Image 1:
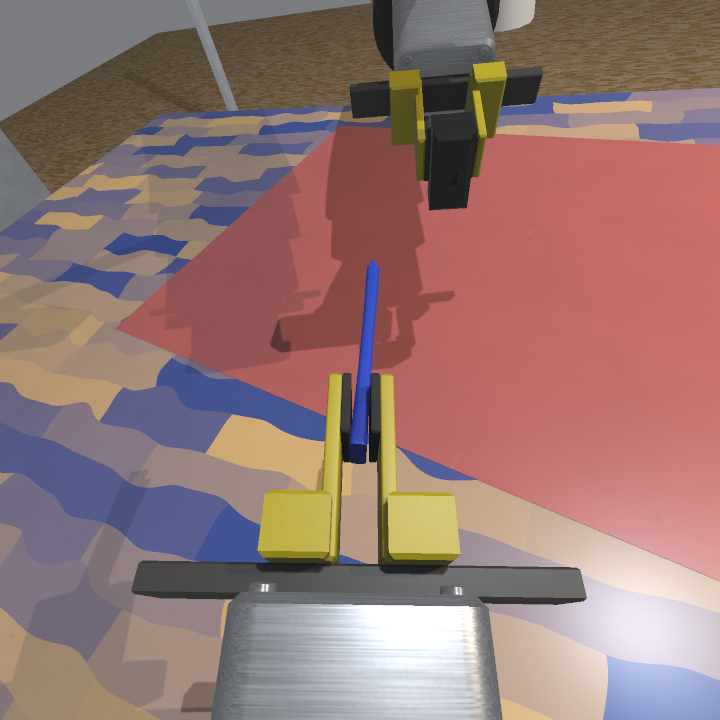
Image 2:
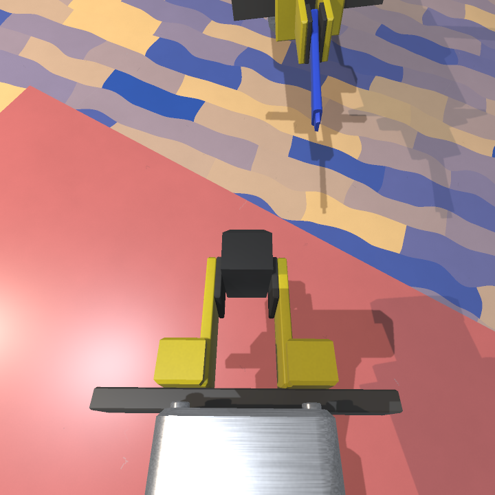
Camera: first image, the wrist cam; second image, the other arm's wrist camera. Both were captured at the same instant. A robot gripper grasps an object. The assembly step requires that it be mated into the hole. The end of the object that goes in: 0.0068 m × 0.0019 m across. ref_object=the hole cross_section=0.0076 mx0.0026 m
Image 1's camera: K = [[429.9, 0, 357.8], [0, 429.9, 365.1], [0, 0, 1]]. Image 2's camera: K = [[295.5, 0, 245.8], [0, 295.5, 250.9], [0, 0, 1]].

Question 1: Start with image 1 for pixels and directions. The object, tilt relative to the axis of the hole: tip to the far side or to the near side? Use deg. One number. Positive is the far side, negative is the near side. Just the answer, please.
+6
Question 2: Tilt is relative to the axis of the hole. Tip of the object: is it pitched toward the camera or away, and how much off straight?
Away, 6°
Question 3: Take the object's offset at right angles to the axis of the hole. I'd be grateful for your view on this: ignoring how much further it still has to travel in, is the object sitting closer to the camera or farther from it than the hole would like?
closer
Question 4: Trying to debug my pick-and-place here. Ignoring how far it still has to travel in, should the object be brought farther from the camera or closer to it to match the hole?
Farther
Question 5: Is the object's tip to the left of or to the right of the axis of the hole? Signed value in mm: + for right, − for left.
-32.5
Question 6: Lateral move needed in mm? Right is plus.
32.5 mm
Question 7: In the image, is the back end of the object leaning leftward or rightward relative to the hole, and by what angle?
Leftward, 2°
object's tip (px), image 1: (373, 267)
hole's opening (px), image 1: (454, 179)
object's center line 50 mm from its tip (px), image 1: (363, 385)
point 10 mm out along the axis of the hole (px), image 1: (456, 194)
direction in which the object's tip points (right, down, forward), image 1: [0.08, -0.78, 0.62]
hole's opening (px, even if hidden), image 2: (244, 249)
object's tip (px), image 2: (317, 126)
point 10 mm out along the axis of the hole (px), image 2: (244, 227)
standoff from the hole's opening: 59.0 mm
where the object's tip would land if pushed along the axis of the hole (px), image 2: (330, 241)
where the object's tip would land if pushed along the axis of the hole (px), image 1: (375, 168)
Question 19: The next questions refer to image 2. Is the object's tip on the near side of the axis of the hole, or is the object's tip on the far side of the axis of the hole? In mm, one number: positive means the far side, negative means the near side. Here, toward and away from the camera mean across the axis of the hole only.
-3.1
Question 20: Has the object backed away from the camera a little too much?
No
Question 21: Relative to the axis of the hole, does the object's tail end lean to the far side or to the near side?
near side
